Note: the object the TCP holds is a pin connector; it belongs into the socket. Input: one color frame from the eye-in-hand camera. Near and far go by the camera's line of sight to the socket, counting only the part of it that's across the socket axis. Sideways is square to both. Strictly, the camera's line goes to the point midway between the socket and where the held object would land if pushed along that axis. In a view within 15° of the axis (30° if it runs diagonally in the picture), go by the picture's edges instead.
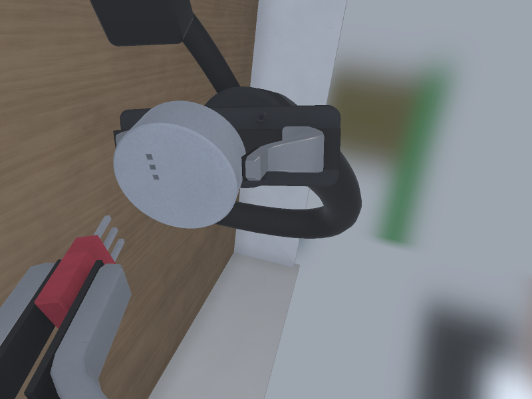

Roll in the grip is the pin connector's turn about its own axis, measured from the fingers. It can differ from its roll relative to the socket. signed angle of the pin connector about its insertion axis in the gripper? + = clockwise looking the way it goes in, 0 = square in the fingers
-10.7°
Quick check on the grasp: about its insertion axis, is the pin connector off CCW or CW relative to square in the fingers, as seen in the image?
CCW
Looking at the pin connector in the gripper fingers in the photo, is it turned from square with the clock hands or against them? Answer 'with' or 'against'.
against
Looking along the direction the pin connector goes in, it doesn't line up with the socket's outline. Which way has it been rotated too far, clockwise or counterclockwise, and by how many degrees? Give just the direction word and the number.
counterclockwise 6.1
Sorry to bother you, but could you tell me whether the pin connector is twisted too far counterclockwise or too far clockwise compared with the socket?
Counterclockwise
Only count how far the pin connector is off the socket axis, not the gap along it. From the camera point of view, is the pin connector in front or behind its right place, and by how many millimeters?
In front, 4.1 mm
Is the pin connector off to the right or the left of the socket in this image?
The right
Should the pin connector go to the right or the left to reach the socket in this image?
The left
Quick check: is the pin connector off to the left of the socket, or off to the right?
It's off to the right.
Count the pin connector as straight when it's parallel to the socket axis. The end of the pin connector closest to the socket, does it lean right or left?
It leans left.
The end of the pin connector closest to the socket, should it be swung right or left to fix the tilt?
It should be swung right.
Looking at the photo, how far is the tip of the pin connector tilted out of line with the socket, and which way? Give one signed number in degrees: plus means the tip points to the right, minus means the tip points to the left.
-4.9°
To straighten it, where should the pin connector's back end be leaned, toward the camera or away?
It should be leaned away from the camera.
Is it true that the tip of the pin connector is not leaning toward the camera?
Yes
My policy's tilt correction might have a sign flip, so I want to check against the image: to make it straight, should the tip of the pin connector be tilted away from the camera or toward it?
The tip should be tilted toward the camera.
